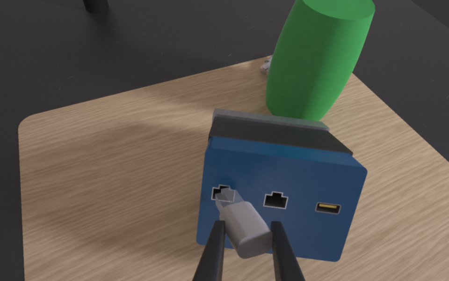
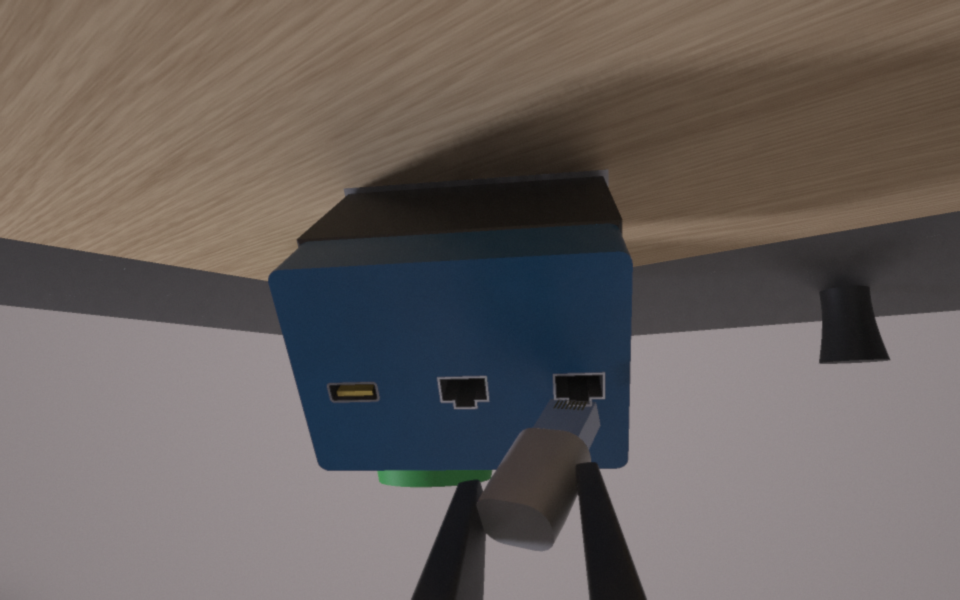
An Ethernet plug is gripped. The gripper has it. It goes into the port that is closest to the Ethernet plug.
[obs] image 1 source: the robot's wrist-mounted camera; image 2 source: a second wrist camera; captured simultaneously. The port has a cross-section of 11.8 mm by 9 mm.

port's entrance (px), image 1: [223, 194]
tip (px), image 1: [225, 196]
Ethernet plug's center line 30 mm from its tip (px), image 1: [248, 232]
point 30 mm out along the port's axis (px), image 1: [220, 228]
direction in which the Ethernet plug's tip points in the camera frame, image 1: [-0.32, -0.33, 0.89]
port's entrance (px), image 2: [579, 386]
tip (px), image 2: [575, 411]
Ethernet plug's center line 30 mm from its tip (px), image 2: [528, 496]
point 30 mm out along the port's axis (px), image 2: [588, 469]
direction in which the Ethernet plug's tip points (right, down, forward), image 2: [0.45, -0.42, 0.79]
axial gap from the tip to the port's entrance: 7 mm
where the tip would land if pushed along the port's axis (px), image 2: [573, 395]
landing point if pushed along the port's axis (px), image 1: [226, 190]
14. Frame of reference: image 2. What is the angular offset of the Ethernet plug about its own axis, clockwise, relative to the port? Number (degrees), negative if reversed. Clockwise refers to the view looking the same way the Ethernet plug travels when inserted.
-9
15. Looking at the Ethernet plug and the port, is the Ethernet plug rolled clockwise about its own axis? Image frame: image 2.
no
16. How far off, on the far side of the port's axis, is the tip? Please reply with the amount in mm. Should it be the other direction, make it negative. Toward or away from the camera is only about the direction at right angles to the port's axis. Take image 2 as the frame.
3
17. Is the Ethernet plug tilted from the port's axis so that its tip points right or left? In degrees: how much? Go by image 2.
right, 21 degrees
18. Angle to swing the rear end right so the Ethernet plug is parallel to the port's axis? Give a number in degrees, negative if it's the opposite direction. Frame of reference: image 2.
21
